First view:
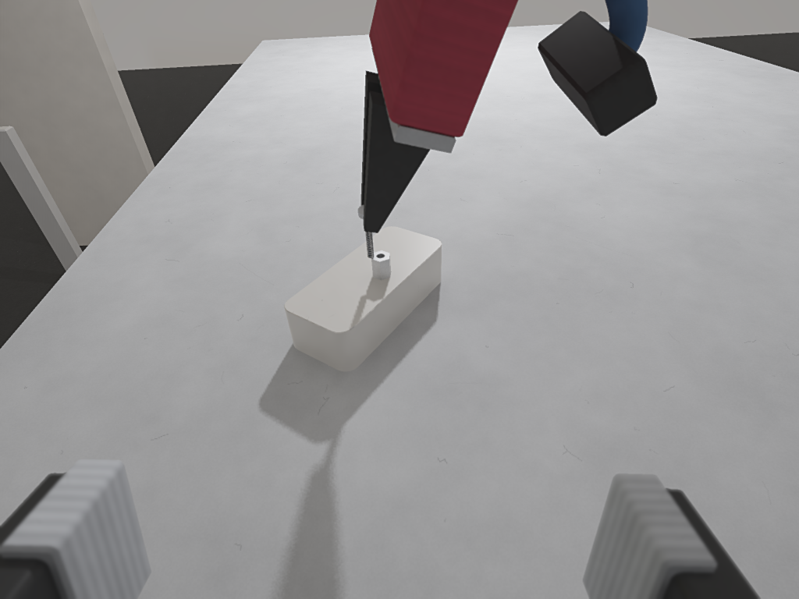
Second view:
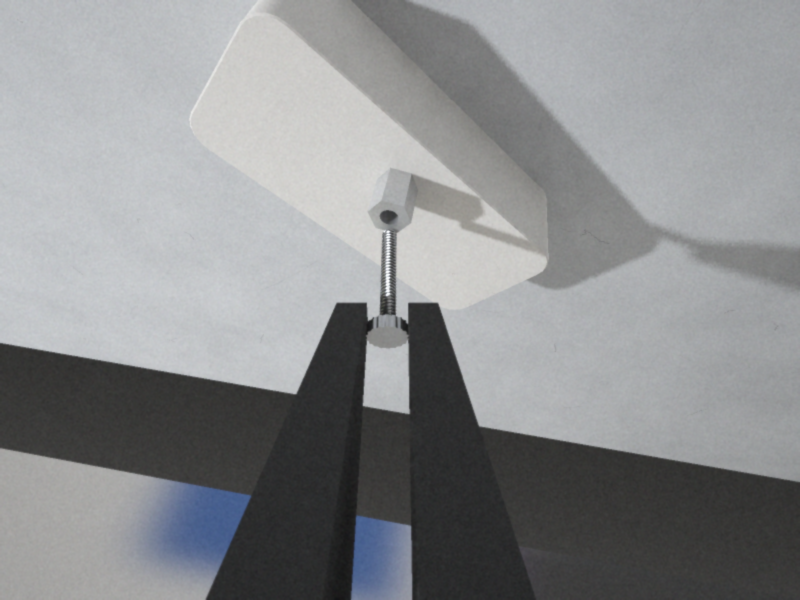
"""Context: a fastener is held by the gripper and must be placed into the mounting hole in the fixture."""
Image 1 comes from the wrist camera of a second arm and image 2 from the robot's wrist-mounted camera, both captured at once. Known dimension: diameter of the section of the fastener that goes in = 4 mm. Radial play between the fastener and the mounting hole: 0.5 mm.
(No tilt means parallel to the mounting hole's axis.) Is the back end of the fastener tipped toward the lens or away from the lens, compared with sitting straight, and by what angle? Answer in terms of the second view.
Toward the lens, 2°
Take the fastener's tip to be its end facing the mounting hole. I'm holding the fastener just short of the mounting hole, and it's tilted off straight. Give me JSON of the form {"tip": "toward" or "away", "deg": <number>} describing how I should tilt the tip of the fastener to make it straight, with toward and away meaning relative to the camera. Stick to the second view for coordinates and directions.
{"tip": "toward", "deg": 2}
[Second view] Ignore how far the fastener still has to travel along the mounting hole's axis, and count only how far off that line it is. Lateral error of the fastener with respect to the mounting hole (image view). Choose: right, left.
Right
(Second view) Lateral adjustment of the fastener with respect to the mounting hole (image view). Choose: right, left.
Left
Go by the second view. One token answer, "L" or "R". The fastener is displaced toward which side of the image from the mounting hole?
R
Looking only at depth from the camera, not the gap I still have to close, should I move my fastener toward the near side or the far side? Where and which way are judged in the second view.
Toward the near side.
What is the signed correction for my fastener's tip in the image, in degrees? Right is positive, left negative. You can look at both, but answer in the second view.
9°
